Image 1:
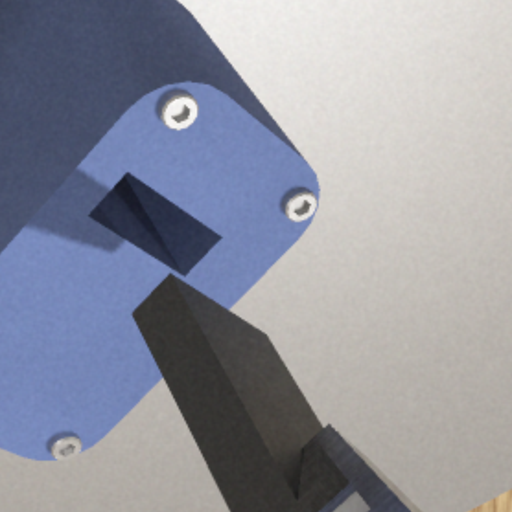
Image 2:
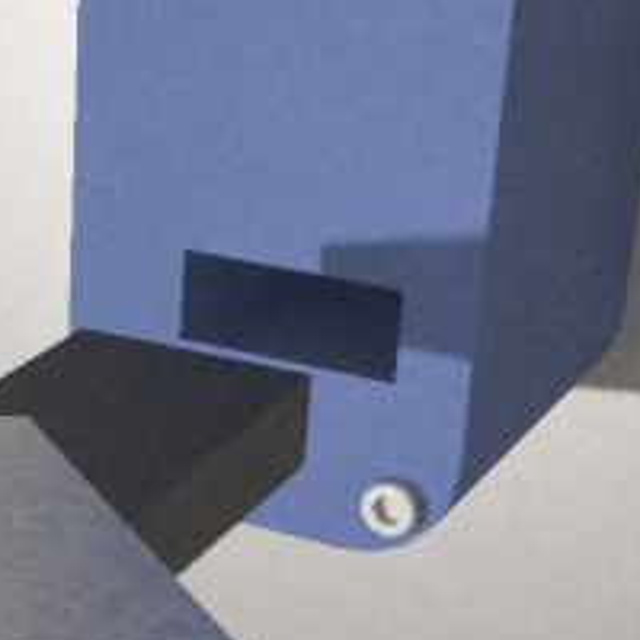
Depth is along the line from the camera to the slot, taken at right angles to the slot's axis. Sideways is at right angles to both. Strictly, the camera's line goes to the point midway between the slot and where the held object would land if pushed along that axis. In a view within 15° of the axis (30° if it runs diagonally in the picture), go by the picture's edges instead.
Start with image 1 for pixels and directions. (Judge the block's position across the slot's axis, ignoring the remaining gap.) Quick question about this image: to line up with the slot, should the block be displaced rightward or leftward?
It should be displaced rightward.
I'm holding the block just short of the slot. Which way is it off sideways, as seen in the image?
Left.
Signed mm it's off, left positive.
1.6 mm
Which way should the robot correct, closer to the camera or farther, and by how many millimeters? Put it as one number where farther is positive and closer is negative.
+1.8 mm
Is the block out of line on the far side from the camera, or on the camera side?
On the camera side, 1.8 mm.
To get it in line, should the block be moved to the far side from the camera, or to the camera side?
To the far side from the camera, 1.8 mm.
